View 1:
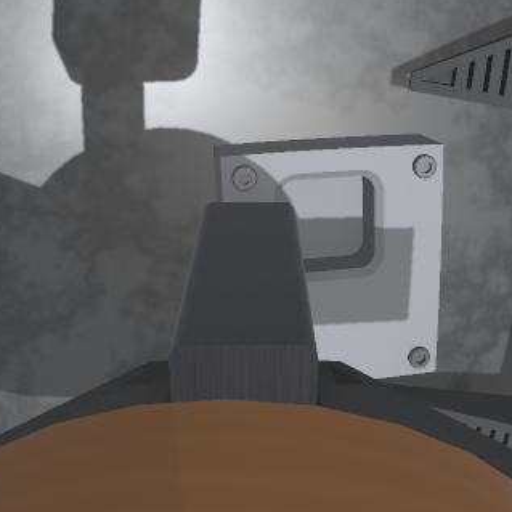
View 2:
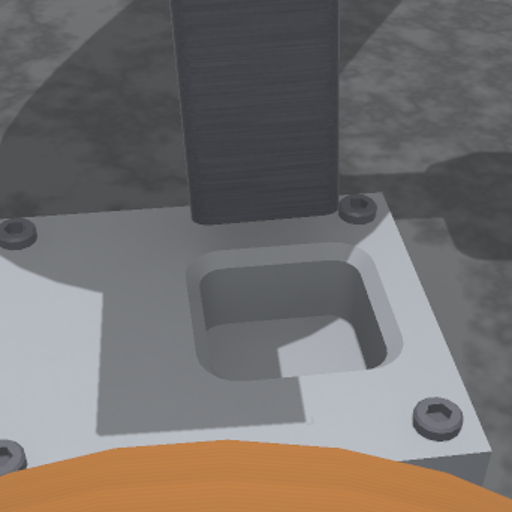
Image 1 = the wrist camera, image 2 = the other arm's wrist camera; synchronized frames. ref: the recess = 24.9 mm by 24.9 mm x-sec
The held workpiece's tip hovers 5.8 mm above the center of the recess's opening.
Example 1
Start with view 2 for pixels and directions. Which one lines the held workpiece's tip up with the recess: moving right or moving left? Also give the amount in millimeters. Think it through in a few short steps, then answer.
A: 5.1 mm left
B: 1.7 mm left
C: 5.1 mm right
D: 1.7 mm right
Leading end at [260, 188], recess at [290, 305]
Gap along the axis ≈ 5.8 mm
Pushed straight in, it lands at [259, 219]
Its miss has a component of 33.1 px left
Scale that way ≈ 6.55 px/mm
Offset = 33.1 / 6.55 = 5.1 mm
Answer: C
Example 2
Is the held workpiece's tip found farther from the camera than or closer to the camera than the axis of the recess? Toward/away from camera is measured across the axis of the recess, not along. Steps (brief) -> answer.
View 2: leading end at [260, 188], recess at [290, 305]
View 1: leading end at [249, 245], recess at [330, 227]
Let g be the gap along the axis, d the offset away from view 2's camera, and s the offset to the right in view 2
s ≈ -5.0 mm
In view 2 it looks 18.1 mm out along the axis: 0.76 g + 0.65 d + 0.02 s = 18.1
In view 1 it looks -10.1 mm out along the axis: 0.35 g - 0.72 d - 0.6 s = -10.1
Solving: g = 5.9 mm, d = 21.1 mm
Answer: Farther
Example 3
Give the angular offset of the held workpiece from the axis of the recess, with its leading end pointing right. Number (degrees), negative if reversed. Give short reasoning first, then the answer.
Leading end at [260, 188]
20 mm back along its center line: [253, 60]
If it were straight, that would be at [261, 68]
The difference has a component of 8.9 px left
At about 7.0 px/mm, that's 8.9 / 7.0 = 1.3 mm
Its rear end leans asin(1.3 / 20) = 4° that way, so its leading end points right
Answer: 4
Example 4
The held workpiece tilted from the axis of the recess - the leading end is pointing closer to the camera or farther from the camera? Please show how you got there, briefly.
If it were straight, the held workpiece would be seen about 57° from end-on
It's seen about 65° from end-on
Its rear end leans 65 - 57 = 8° farther from the camera, so its leading end points closer to the camera
Answer: Closer
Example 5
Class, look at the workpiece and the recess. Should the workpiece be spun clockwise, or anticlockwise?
anticlockwise
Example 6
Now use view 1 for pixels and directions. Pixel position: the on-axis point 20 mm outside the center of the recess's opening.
[351, 249]
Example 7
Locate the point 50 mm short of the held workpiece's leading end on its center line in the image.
[246, 334]
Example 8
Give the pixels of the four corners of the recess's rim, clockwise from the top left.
[280, 182], [376, 176], [376, 268], [284, 277]
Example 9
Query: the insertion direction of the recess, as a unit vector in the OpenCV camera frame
[-0.15, -0.39, 0.91]
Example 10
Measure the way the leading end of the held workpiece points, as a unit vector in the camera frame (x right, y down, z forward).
[0.00, -0.44, 0.90]
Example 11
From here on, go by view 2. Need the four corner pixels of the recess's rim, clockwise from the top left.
[196, 260], [355, 247], [395, 356], [214, 373]
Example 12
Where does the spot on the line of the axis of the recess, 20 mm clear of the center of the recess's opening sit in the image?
[295, 187]
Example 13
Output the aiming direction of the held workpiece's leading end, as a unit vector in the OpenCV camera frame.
[0.04, 0.81, 0.58]
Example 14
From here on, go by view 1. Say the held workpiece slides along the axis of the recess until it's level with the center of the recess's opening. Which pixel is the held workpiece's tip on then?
[246, 239]
